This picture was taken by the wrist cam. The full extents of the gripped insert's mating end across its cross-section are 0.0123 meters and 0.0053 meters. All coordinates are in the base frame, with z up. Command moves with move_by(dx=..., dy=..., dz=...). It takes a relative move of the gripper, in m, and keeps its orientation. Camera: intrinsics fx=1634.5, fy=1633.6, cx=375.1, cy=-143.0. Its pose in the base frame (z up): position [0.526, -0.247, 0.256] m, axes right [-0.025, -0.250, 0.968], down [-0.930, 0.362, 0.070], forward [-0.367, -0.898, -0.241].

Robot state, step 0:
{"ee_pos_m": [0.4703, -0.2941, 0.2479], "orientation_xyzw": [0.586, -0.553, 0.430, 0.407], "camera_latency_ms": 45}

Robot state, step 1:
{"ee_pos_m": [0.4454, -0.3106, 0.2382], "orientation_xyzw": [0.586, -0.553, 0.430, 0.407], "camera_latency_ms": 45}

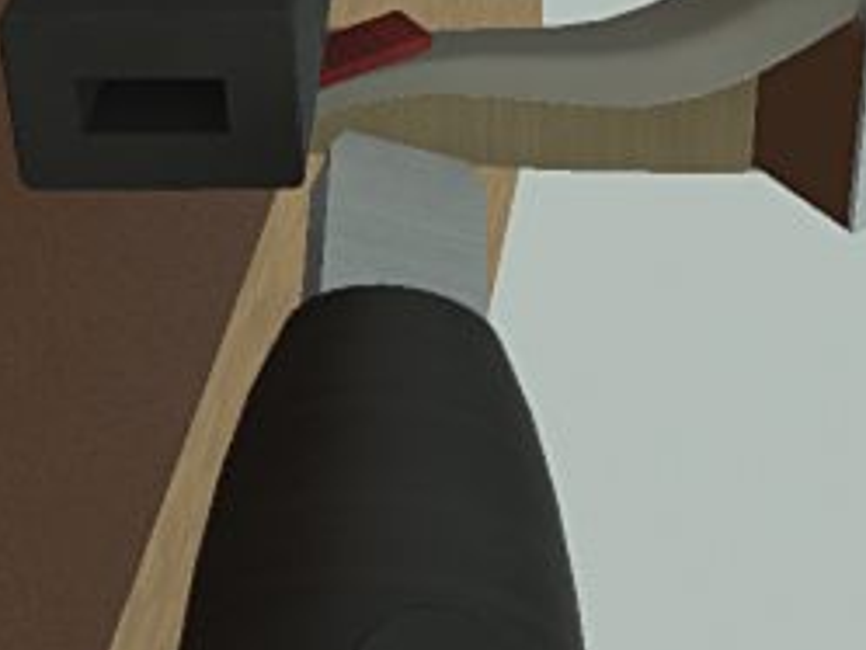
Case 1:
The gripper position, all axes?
[0.4454, -0.3106, 0.2382]
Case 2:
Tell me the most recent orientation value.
[0.586, -0.553, 0.430, 0.407]
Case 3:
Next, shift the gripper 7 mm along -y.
move_by(dx=0.0000, dy=-0.0070, dz=0.0000)
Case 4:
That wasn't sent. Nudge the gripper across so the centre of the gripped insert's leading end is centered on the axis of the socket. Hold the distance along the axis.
move_by(dx=-0.0003, dy=0.0041, dz=-0.0203)
